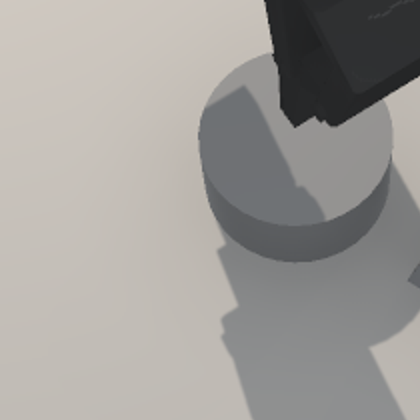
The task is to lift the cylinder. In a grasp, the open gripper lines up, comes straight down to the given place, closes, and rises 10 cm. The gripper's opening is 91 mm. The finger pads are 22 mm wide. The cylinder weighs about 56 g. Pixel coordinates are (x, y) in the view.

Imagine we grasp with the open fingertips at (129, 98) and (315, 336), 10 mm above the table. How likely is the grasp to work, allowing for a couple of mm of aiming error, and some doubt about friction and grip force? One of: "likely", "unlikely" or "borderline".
borderline
